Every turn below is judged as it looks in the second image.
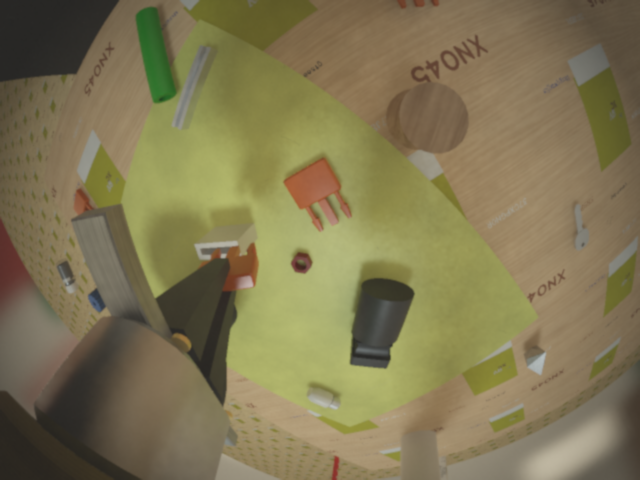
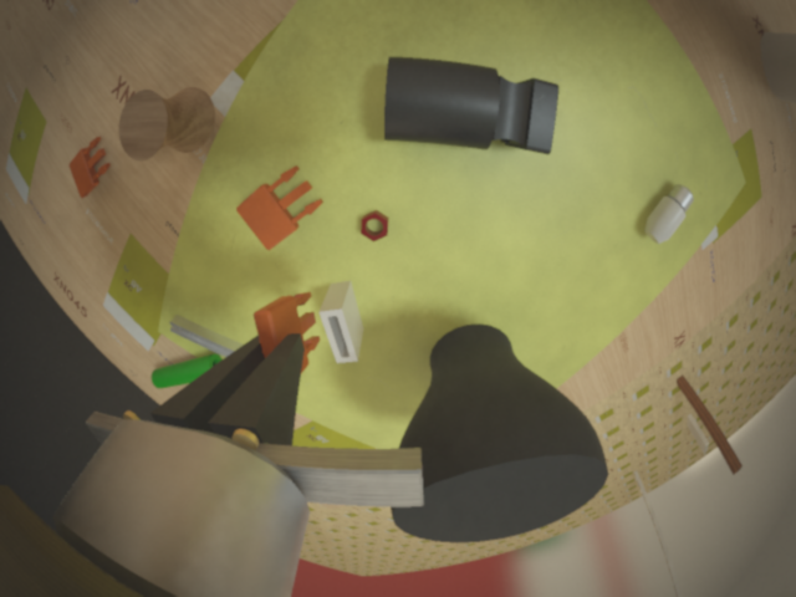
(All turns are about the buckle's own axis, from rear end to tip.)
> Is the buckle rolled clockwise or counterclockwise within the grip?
Counterclockwise
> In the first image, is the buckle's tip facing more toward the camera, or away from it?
Away
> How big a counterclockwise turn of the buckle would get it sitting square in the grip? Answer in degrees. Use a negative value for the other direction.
-3
